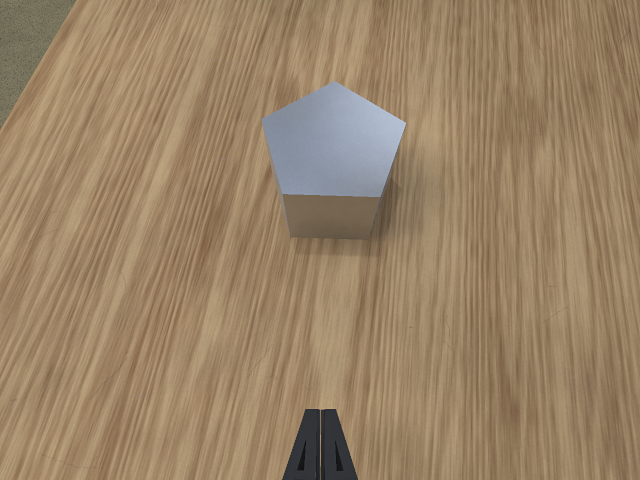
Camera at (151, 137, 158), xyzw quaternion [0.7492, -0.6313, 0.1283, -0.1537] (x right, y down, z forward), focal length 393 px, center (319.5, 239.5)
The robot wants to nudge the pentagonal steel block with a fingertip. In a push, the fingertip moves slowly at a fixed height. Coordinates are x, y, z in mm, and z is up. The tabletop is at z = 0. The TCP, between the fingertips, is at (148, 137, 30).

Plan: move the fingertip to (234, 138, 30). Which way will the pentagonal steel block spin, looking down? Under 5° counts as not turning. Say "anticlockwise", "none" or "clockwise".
anticlockwise
